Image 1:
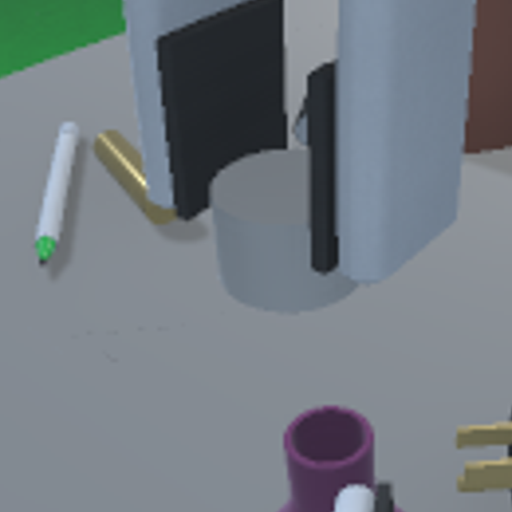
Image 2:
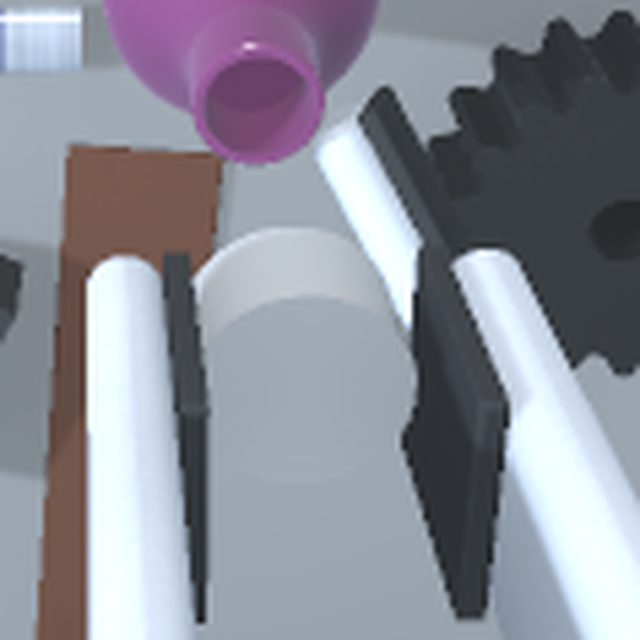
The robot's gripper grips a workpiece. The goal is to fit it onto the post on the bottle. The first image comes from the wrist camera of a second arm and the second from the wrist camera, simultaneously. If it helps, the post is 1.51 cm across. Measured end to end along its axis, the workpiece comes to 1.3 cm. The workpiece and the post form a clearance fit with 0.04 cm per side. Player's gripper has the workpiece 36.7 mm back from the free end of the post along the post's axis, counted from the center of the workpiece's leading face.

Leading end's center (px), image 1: (292, 269)
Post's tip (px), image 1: (328, 435)
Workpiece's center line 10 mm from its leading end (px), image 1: (289, 205)
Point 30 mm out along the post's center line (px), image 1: (316, 287)
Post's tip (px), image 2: (257, 106)
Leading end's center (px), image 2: (286, 316)
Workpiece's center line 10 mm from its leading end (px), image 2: (298, 373)
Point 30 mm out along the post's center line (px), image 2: (276, 231)
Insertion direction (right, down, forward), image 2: [0.09, -0.48, 0.87]
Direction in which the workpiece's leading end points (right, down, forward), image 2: [0.05, -0.47, 0.88]
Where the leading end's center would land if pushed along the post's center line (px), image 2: (262, 151)
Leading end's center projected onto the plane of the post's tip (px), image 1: (311, 458)

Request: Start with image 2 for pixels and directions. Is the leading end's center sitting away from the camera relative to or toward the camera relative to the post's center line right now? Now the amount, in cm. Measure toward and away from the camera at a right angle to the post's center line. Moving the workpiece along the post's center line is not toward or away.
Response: Away, 0.57 cm

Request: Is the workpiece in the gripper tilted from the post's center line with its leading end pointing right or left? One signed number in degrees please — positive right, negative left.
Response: -2

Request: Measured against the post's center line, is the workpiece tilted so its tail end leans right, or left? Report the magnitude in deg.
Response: Right, 2°

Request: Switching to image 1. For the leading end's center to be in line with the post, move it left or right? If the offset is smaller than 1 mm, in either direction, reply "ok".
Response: Right

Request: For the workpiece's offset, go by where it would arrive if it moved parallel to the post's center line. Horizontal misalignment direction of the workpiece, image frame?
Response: left

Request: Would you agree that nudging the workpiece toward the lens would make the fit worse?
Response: Yes

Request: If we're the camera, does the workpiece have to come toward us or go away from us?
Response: away from us
